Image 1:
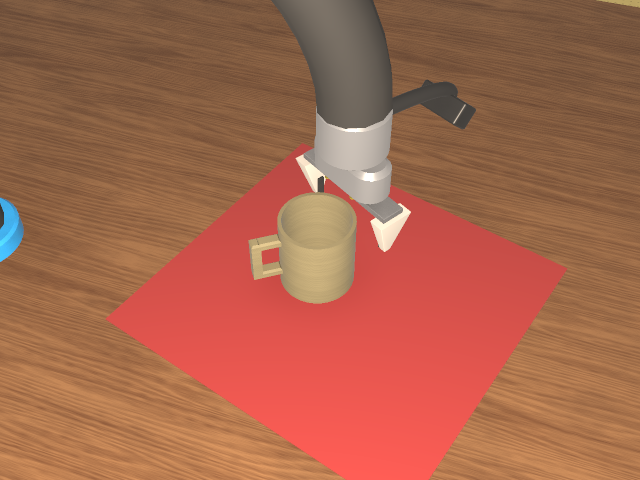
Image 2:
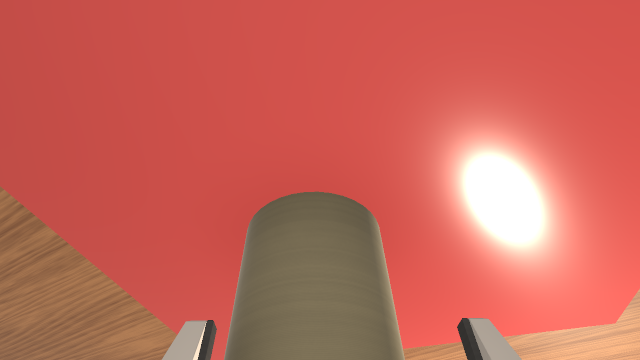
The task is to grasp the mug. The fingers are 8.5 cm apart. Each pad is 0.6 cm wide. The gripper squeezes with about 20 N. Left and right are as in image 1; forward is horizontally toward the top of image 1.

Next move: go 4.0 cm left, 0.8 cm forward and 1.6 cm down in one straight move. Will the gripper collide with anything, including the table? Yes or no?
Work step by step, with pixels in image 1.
Path of the gripper's tip: (349, 218) to (307, 224)
Height above the table: 6.3 cm to 4.8 cm
After 2.5 cm, a finger hits the mug at (353, 233).
Answer: Yes
